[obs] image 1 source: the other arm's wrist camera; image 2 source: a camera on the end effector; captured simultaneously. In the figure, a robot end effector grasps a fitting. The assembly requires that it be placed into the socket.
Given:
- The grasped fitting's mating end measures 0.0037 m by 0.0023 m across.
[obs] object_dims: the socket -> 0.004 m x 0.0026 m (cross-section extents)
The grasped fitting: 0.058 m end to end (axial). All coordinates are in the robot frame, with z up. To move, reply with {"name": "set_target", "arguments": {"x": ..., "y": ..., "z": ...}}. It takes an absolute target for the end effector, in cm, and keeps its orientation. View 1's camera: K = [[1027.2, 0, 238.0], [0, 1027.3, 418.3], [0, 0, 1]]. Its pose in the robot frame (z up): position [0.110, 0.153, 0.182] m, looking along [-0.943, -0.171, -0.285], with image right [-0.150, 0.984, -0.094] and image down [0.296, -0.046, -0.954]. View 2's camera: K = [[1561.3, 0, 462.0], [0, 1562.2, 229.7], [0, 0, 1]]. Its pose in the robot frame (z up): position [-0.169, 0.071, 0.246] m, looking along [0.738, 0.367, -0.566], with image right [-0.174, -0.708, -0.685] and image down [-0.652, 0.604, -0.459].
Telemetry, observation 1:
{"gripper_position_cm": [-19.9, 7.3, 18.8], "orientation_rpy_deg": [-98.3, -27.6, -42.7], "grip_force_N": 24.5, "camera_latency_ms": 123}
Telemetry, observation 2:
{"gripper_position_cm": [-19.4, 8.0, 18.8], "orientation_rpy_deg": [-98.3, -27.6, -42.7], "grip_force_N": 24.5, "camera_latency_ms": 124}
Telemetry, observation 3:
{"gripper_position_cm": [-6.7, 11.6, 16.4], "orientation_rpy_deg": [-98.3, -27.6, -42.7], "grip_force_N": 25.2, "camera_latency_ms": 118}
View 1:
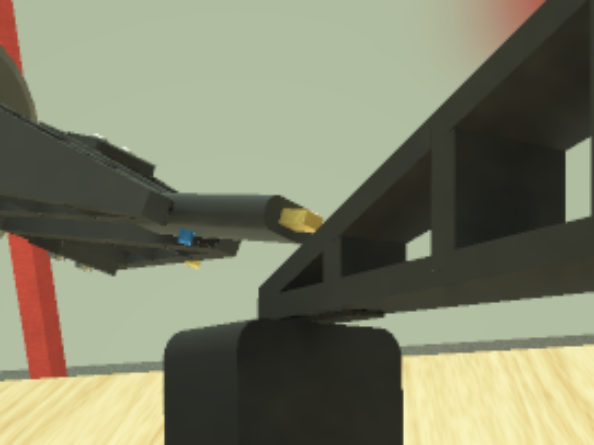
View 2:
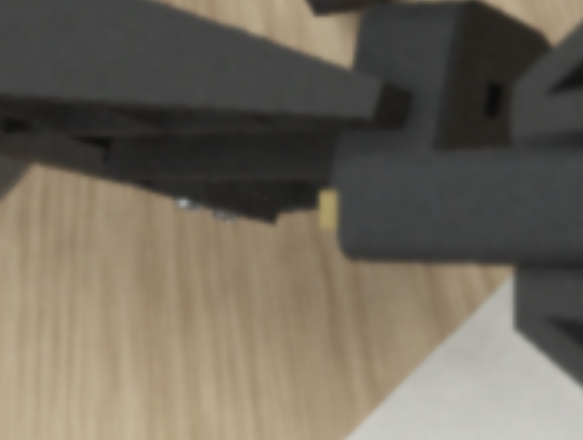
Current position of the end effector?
[-6.7, 11.6, 16.4]
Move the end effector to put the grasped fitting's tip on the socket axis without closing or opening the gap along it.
{"name": "set_target", "arguments": {"x": -4.5, "y": 10.2, "z": 14.3}}
